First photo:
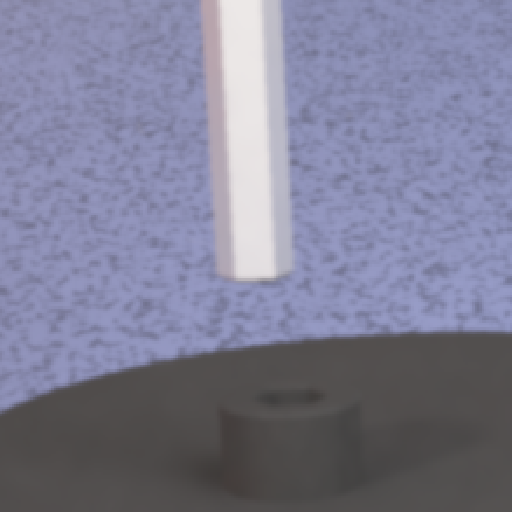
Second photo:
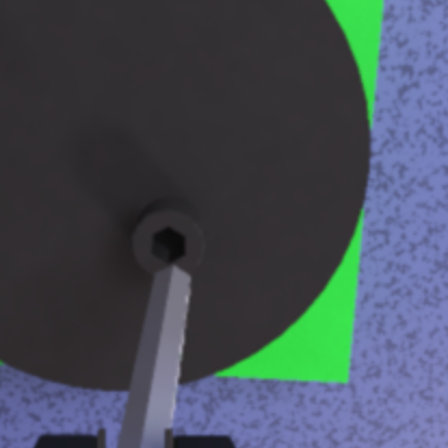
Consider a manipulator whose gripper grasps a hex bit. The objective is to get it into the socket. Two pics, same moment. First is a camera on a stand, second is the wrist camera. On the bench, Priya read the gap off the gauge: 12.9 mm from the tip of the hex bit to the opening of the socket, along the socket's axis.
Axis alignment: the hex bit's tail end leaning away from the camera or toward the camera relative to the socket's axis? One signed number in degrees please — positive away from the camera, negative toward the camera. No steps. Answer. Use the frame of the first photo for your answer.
0
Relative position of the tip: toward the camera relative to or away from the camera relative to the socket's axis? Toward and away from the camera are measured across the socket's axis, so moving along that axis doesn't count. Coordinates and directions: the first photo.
Toward
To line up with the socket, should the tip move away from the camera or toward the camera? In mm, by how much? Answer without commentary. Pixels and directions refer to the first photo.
Away, 1.9 mm
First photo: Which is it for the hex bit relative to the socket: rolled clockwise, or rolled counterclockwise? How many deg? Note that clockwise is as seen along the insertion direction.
Clockwise, 3°
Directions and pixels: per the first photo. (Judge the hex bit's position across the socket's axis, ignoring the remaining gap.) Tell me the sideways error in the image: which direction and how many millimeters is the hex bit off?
Left, 2.8 mm
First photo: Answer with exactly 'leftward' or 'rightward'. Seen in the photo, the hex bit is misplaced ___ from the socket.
leftward
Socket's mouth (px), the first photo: (289, 395)
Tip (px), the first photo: (255, 276)
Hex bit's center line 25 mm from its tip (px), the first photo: (241, 21)
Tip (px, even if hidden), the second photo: (172, 283)
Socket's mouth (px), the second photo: (167, 245)
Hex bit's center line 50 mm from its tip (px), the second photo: (150, 408)
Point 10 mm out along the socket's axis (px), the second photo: (163, 263)
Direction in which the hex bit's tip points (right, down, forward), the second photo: [0.09, -0.36, 0.93]
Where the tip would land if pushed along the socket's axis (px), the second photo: (176, 260)
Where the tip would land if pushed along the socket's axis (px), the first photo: (262, 401)
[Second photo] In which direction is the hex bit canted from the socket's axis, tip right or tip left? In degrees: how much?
0°
